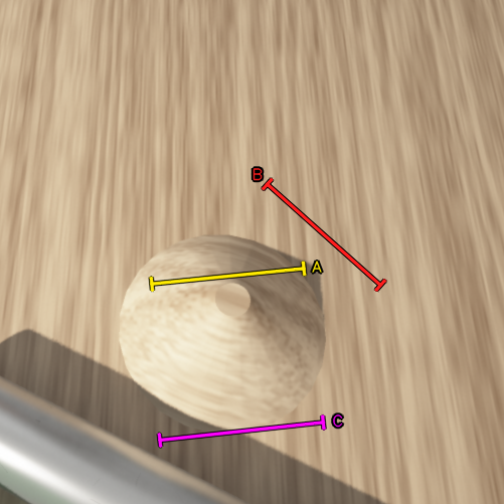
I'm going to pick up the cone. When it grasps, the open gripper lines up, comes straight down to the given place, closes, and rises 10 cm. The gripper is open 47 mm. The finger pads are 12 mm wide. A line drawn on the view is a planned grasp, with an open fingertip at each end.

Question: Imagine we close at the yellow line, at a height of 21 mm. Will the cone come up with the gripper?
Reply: No
